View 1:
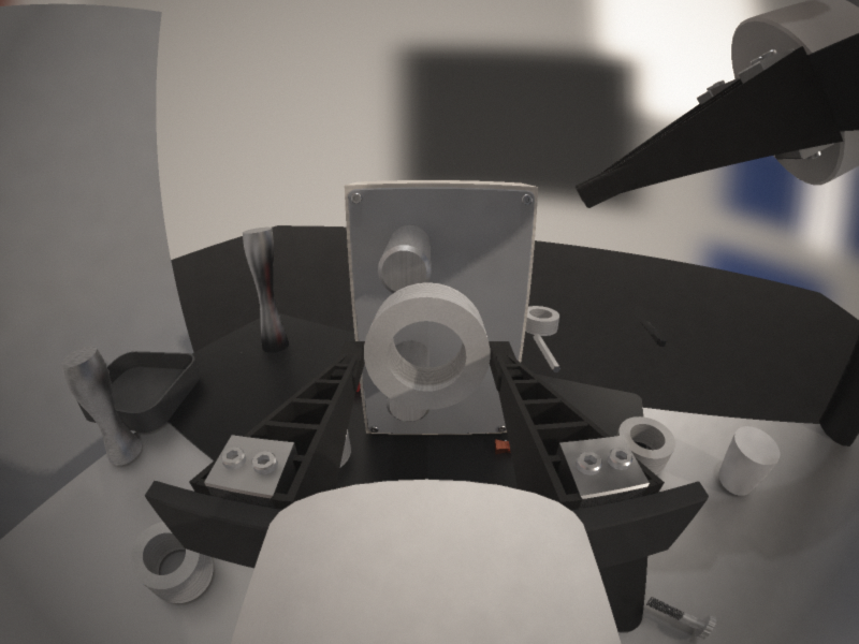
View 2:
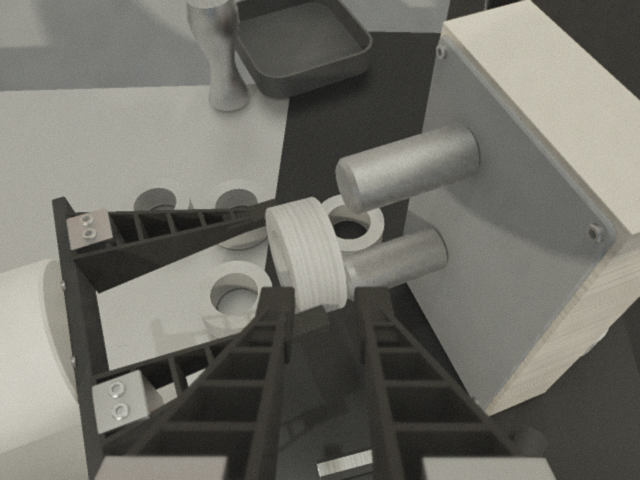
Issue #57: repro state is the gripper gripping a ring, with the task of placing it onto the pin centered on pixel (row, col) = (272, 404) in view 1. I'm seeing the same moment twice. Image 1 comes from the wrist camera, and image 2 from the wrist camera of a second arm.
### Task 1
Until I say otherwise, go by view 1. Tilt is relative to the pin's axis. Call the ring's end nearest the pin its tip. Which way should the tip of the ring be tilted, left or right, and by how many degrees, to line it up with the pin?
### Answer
Left, 2 degrees

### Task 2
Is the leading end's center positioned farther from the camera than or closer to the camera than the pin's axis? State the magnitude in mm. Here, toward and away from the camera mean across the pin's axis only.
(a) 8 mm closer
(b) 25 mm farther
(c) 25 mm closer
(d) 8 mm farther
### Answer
b

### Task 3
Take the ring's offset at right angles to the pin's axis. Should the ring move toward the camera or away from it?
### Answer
toward

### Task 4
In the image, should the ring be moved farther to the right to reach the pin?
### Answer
No

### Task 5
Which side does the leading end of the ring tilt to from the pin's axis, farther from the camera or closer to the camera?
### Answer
farther
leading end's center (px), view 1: [428, 337]
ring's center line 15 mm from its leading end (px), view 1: [427, 352]
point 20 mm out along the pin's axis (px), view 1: [400, 287]
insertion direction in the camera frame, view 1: [0.01, -0.40, 0.92]
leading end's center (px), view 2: [326, 252]
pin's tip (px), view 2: [344, 188]
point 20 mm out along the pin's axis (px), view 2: [299, 202]
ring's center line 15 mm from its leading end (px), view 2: [293, 261]
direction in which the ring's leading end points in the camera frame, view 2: [0.94, -0.26, 0.22]
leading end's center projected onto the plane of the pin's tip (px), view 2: [353, 243]
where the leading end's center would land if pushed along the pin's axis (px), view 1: [427, 324]
